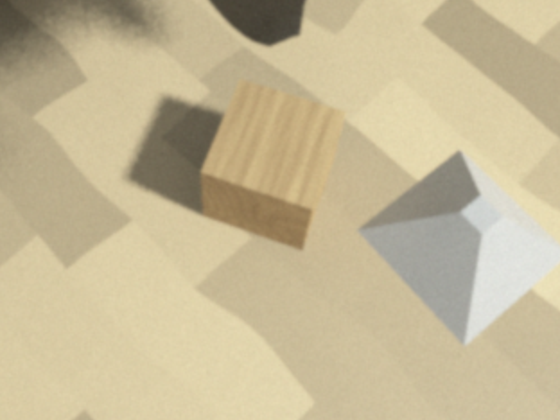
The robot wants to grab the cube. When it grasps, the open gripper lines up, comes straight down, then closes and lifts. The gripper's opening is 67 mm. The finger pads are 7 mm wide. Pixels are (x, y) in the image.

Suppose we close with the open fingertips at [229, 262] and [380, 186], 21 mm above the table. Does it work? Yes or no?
No
